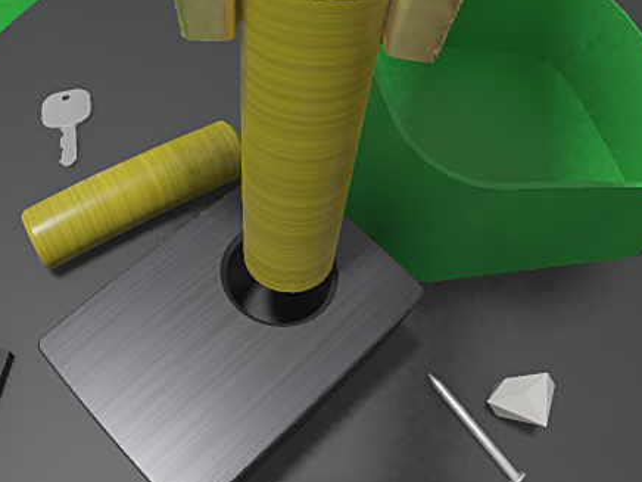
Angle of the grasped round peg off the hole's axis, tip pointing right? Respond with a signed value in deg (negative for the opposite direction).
5

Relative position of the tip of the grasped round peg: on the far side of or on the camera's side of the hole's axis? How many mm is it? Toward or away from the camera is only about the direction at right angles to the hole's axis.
4 mm to the far side

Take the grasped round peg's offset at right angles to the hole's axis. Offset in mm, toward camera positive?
-4 mm

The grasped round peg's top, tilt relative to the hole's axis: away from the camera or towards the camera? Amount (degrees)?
4° away

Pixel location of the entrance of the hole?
(279, 271)

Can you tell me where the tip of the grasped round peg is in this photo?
(288, 257)

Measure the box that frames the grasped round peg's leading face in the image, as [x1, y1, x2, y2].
[250, 227, 326, 289]

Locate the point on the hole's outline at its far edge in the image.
(291, 227)

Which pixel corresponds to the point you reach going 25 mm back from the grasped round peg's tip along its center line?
(294, 200)

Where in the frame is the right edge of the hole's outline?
(331, 284)

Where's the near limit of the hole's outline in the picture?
(267, 319)

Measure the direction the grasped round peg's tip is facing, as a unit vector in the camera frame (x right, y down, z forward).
[-0.09, 0.45, 0.89]

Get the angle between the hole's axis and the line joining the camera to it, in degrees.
28

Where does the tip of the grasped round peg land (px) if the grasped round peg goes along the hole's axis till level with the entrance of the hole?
(288, 259)
